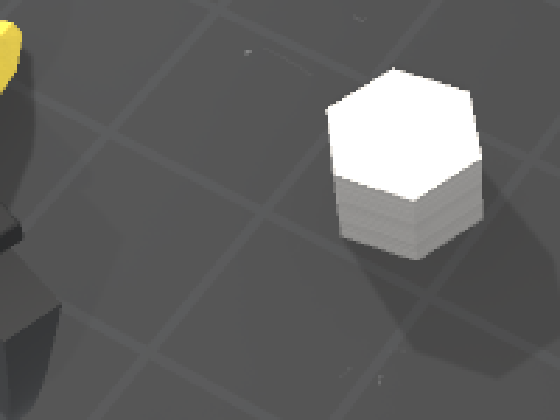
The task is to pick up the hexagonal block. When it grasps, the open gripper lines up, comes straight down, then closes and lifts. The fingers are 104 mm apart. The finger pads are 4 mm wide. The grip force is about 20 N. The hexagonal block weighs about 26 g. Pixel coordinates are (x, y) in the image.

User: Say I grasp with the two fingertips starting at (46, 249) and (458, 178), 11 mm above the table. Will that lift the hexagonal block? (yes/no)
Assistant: no
